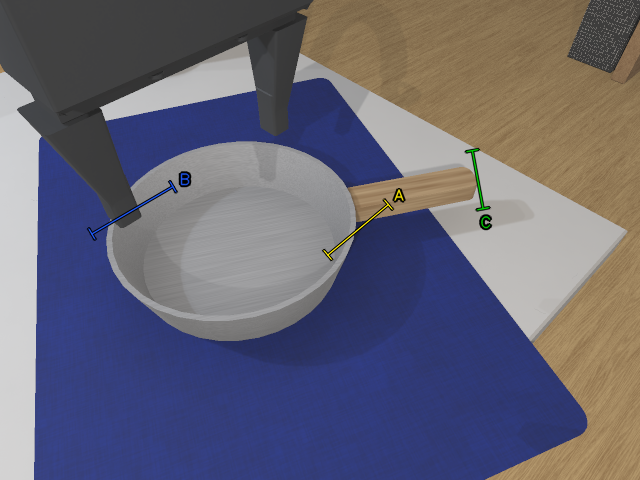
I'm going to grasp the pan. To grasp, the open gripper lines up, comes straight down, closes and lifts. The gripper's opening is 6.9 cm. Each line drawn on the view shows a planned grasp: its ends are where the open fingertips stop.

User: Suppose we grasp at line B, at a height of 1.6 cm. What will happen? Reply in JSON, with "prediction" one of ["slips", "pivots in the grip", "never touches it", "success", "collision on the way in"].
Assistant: {"prediction": "collision on the way in"}
